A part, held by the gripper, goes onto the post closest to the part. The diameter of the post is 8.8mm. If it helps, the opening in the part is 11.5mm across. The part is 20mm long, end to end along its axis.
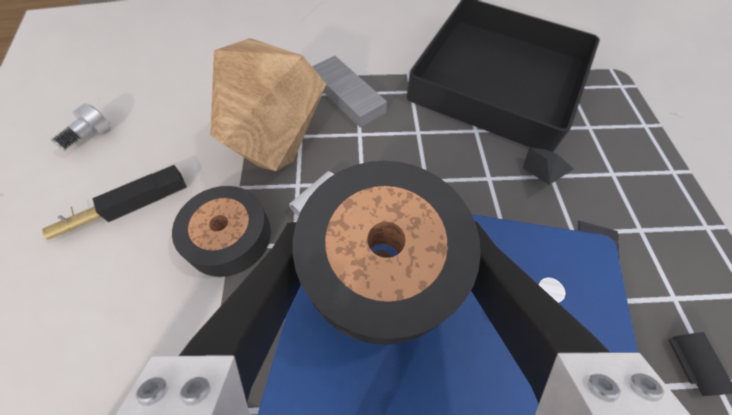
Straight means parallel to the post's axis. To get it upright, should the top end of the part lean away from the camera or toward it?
away

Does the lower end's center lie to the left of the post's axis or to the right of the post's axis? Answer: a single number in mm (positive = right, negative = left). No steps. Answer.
1

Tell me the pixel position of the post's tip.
(381, 261)

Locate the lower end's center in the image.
(383, 259)

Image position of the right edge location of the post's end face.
(393, 262)

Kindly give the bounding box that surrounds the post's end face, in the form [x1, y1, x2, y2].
[368, 249, 393, 272]

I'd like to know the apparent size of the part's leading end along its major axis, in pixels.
160

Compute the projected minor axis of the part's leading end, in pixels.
154

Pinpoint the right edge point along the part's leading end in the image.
(462, 271)

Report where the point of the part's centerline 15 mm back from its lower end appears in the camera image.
(385, 245)

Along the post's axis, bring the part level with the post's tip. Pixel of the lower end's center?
(382, 262)
